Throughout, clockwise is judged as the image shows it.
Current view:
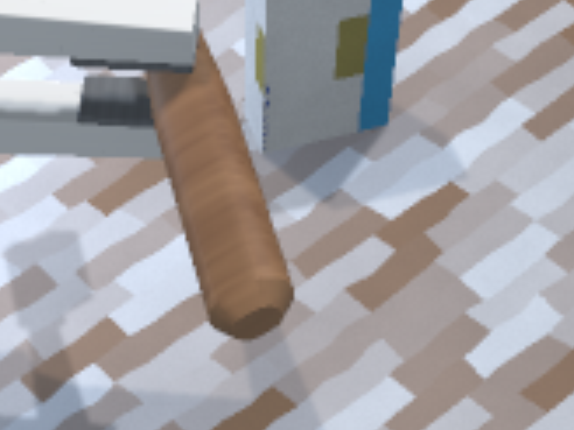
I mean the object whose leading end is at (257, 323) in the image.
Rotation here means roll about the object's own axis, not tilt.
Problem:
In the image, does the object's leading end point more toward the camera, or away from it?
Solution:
Toward

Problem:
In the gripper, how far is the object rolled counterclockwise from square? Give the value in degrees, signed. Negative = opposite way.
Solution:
30
